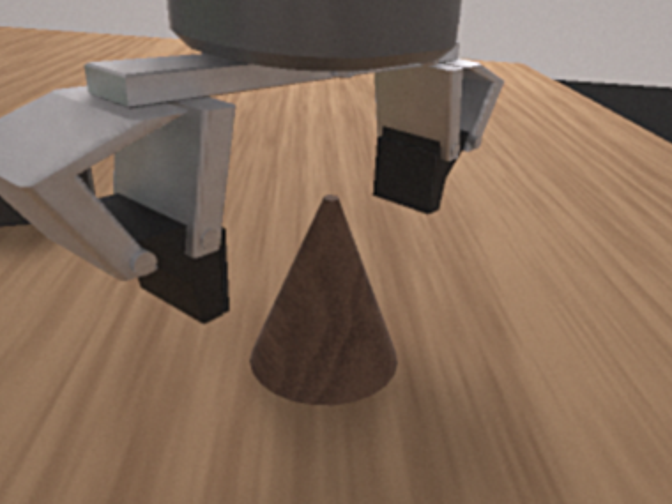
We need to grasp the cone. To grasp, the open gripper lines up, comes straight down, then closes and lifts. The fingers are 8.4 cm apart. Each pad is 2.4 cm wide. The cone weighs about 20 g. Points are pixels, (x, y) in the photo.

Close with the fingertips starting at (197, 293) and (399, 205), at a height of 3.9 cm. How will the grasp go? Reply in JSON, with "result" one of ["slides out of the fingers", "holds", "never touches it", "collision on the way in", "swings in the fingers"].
{"result": "holds"}
